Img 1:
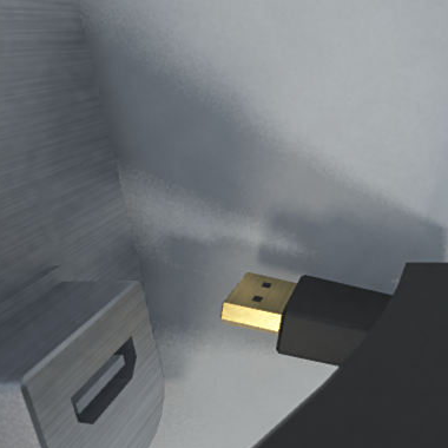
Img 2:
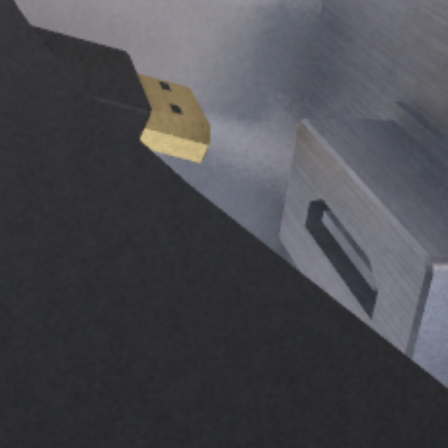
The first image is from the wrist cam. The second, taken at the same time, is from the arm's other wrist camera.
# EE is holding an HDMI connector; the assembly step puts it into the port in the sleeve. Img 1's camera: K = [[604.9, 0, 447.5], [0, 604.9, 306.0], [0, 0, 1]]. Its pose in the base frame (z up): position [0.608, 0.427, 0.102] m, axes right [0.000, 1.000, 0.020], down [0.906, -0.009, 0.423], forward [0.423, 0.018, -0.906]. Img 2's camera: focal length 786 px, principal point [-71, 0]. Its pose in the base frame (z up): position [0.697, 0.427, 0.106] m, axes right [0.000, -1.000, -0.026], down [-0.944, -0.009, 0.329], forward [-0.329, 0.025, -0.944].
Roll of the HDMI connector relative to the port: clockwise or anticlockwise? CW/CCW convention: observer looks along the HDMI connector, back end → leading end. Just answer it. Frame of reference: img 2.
Clockwise
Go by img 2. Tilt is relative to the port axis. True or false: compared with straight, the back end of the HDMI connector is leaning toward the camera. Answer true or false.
true
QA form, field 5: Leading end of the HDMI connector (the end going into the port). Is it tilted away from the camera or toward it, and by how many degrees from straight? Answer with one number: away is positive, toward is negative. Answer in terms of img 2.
7°
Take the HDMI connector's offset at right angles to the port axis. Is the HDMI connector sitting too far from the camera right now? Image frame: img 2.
Yes
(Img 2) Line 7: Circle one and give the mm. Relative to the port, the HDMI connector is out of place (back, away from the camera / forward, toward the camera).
Back, away from the camera, 22 mm
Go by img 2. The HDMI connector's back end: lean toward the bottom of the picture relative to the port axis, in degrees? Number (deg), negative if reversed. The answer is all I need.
-13
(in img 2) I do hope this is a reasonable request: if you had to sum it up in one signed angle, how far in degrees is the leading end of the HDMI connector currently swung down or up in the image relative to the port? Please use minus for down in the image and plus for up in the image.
-13°
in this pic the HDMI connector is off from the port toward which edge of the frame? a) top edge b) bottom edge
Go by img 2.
a
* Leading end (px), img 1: [233, 298]
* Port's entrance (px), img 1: [108, 382]
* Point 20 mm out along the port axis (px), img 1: [274, 380]
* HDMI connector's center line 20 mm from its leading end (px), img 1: [355, 325]
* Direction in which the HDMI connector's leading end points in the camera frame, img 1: [-0.96, -0.23, -0.14]
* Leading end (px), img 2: [194, 119]
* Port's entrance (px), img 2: [339, 248]
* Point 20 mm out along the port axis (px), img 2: [141, 245]
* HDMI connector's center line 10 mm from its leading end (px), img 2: [122, 100]
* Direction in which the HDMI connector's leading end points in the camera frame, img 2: [0.96, 0.26, 0.05]
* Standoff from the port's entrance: 7 mm
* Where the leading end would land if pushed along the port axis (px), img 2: [248, 120]
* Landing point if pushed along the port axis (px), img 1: [188, 298]
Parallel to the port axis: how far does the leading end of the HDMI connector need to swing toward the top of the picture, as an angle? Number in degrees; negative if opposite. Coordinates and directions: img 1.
-13
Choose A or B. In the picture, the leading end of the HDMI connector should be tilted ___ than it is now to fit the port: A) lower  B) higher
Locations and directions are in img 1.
A
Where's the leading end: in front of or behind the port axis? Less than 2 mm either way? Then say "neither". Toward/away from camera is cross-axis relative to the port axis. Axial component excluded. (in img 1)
Behind
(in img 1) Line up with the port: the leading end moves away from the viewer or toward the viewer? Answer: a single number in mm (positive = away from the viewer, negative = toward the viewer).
-23
